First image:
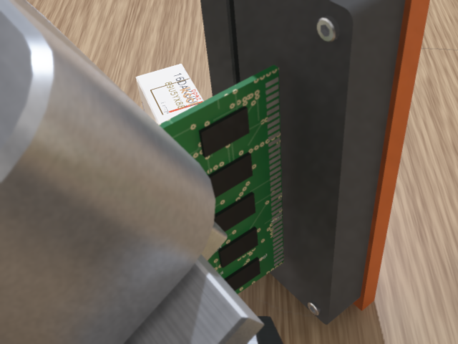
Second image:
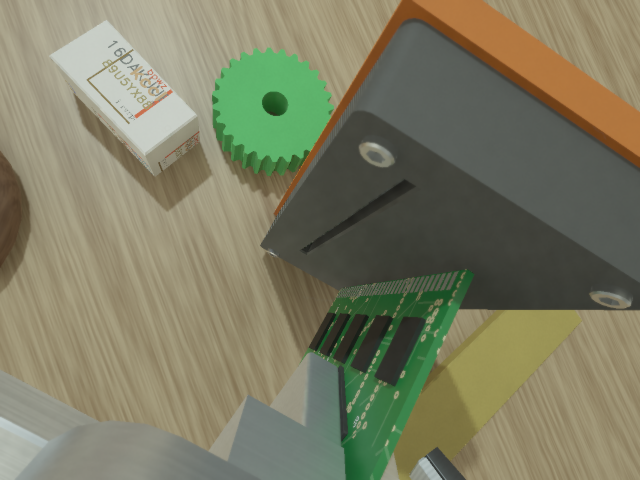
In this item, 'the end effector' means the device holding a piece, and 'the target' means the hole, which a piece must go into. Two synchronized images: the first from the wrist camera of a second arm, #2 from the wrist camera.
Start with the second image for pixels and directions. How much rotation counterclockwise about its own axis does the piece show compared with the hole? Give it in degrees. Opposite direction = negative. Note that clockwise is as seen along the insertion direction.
0
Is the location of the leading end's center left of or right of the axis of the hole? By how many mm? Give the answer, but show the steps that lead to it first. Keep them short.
Leading end at (385, 282), hole at (336, 231)
Gap along the axis ≈ 2.2 mm
Pushed straight in, it lands at (389, 275)
Its miss has a component of 65.8 px right
Scale that way ≈ 4.21 px/mm
Offset = 65.8 / 4.21 = 15.6 mm
Answer: 15.6 mm right
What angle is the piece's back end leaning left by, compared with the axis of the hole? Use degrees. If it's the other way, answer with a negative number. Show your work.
Leading end at (385, 282)
20 mm back along its center line: (348, 354)
If it were straight, that would be at (351, 356)
The difference has a component of 3.6 px left
At about 4.24 px/mm, that's 3.6 / 4.24 = 0.8 mm
Its back end leans asin(0.8 / 20) = 2° that way, so its leading end points right
Answer: 2
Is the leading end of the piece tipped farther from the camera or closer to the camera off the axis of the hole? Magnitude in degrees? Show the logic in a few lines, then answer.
If it were straight, the piece would be seen about 76° from end-on
It's seen about 76° from end-on
Its back end leans 76 - 76 = 0°
Answer: 0°
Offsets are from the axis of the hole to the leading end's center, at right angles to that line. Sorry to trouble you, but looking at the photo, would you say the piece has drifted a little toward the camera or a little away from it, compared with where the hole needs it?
away
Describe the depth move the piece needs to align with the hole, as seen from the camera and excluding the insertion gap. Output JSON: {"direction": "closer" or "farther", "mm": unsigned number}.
{"direction": "closer", "mm": 14.1}
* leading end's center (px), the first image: (280, 179)
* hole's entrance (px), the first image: (239, 115)
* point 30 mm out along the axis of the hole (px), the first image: (148, 168)
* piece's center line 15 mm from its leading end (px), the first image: (235, 207)
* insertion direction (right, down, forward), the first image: [0.78, -0.49, 0.40]
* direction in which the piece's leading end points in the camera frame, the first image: [0.80, -0.47, 0.37]
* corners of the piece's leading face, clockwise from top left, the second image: (342, 287), (462, 269), (469, 274), (346, 290)
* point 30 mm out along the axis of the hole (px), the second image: (272, 355)
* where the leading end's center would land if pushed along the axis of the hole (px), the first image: (286, 175)
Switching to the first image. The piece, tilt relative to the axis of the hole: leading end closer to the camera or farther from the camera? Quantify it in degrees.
2° closer
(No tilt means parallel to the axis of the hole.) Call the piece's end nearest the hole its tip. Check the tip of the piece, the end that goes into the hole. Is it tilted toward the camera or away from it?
Toward the camera
